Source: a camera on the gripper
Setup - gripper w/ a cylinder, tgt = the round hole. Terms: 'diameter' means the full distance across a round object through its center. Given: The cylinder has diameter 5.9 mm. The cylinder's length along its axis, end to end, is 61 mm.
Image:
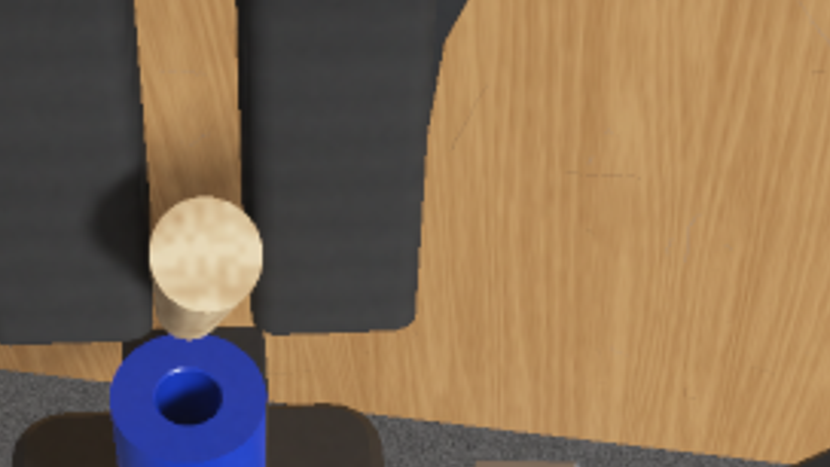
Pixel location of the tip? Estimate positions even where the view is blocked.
(188, 306)
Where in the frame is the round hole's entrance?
(188, 396)
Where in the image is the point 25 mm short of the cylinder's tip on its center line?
(193, 291)
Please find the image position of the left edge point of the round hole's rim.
(155, 397)
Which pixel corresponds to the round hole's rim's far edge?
(186, 369)
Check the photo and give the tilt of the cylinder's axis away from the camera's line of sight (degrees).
3
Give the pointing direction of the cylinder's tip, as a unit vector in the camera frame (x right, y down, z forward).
[-0.12, -0.14, 0.98]
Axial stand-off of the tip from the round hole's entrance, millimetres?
12.1 mm
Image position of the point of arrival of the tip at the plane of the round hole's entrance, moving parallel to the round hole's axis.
(192, 383)
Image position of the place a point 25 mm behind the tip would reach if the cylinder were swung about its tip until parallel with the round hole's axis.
(177, 102)
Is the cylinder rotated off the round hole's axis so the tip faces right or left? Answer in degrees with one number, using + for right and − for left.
-1
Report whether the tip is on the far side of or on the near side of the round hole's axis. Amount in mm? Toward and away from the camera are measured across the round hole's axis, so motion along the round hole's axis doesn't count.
1.4 mm to the far side
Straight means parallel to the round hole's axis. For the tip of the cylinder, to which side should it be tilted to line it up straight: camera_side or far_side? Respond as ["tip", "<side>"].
["tip", "camera_side"]
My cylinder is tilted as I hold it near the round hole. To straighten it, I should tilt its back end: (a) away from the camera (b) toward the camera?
a
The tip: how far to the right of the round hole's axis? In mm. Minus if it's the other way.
0.4
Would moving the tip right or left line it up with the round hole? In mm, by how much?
0.4 mm left
